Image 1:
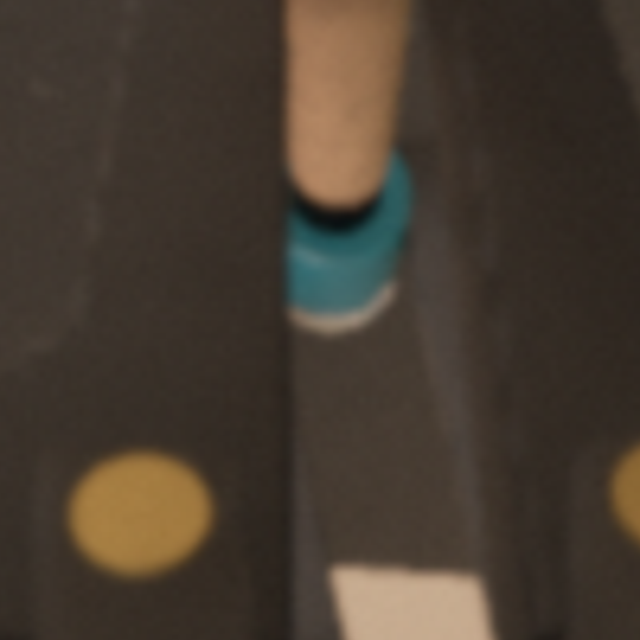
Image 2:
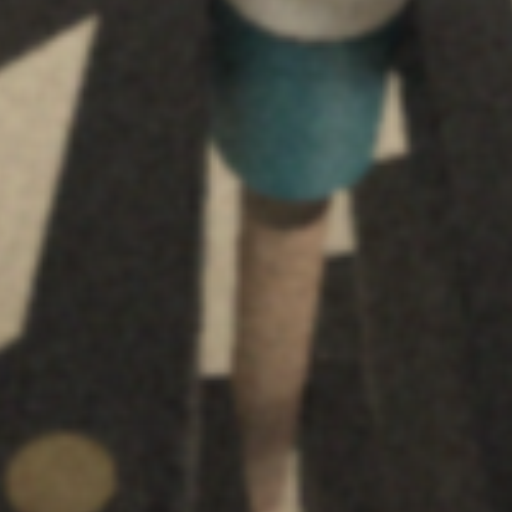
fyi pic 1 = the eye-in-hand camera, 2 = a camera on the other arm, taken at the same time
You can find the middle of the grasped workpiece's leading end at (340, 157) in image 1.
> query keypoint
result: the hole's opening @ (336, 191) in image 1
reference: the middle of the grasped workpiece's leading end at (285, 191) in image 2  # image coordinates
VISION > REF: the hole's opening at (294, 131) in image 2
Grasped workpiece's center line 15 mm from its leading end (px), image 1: (344, 87)
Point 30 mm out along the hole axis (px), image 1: (347, 53)
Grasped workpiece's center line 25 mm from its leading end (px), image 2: (272, 323)
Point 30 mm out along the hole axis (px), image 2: (273, 306)
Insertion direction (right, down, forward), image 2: [0.05, -0.67, -0.75]
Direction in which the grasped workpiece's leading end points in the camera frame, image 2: [0.04, -0.66, -0.75]
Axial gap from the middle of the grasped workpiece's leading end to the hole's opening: 8.8 mm
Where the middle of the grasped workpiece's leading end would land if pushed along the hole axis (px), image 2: (292, 132)
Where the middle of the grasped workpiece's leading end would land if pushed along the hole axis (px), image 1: (337, 191)
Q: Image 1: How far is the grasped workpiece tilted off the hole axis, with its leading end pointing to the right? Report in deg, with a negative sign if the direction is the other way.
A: 1
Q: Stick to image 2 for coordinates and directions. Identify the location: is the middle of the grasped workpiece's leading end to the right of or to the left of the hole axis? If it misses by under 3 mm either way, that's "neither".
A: neither
